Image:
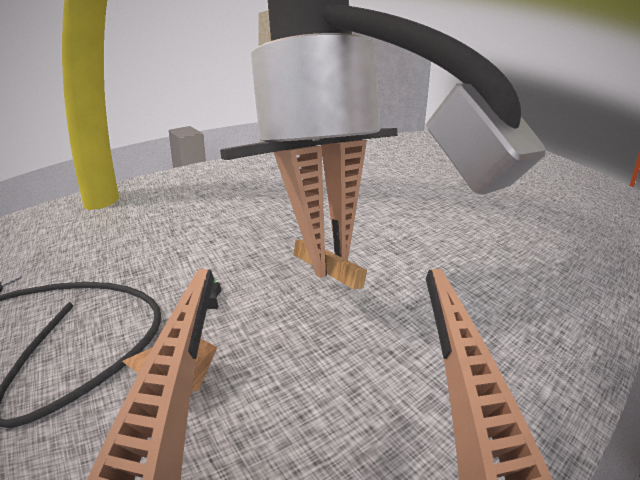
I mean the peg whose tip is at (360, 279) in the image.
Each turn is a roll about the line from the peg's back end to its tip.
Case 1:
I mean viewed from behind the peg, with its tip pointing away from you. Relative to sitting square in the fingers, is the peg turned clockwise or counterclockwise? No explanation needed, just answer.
counterclockwise
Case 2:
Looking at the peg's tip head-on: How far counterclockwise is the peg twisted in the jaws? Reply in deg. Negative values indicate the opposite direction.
-17
